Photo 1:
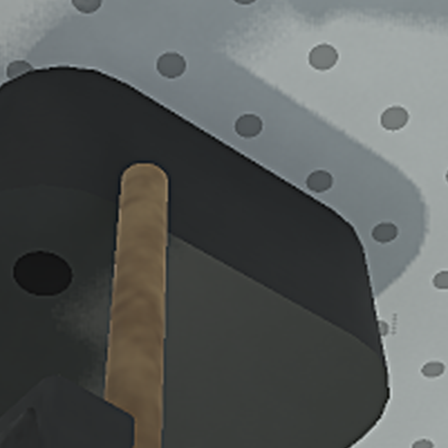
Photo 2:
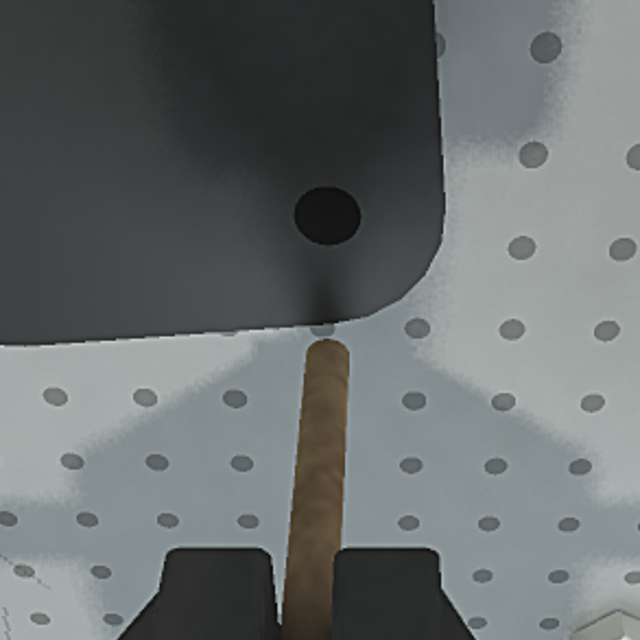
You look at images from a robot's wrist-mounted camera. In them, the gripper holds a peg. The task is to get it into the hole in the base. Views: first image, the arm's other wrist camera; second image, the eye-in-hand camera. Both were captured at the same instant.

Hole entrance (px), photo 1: [42, 274]
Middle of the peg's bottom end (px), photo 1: [144, 182]
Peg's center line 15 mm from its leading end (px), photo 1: [139, 289]
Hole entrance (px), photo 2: [327, 216]
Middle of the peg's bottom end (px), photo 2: [327, 356]
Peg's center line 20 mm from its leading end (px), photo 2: [317, 503]
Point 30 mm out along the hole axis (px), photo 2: [308, 449]
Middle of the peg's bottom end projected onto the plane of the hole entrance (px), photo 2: [327, 355]
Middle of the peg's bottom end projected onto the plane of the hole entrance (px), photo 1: [144, 181]

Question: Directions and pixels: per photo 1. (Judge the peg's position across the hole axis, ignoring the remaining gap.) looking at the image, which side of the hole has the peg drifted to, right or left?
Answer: right

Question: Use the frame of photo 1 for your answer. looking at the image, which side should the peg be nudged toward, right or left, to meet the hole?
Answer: left

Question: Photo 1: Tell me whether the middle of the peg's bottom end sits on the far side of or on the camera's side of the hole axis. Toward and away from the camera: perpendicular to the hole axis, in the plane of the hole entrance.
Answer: Camera's side
